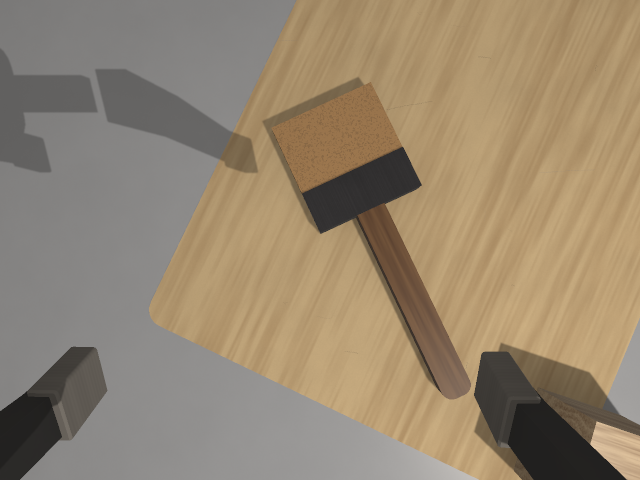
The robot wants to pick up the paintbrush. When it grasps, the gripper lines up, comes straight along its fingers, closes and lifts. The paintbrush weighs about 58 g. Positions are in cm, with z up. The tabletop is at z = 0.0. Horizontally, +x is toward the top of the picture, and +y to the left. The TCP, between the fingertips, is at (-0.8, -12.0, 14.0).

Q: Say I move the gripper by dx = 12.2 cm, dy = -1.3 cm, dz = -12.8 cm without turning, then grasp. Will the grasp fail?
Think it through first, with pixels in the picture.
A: Open fingertips: (251, 110) and (412, 110)
Their height above the table: 1.3 cm
Way in: clear.
The fingers overlap it by 0.2 cm from their tips.
They meet a corner or a slope.
That's too steep for friction to hold.
Answer: Yes.
